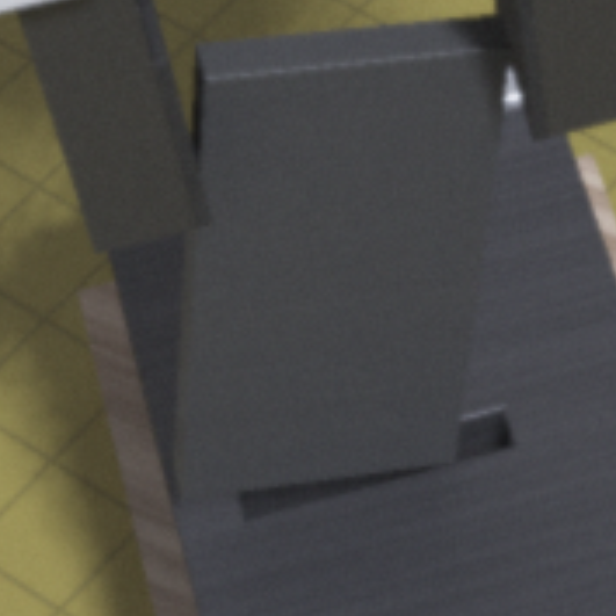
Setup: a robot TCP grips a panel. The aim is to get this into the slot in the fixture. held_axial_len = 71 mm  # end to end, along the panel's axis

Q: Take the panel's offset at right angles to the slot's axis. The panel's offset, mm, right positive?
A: -6.8 mm
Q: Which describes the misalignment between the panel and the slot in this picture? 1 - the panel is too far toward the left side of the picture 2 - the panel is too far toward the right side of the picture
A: 1
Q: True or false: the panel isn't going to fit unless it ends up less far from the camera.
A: False
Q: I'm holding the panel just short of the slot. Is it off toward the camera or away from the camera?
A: It's off toward the camera.
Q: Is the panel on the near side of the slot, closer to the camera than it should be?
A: Yes
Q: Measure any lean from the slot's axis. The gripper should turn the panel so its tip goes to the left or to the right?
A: So the tip goes to the right.
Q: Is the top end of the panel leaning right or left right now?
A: Right
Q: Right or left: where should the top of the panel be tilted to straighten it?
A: left
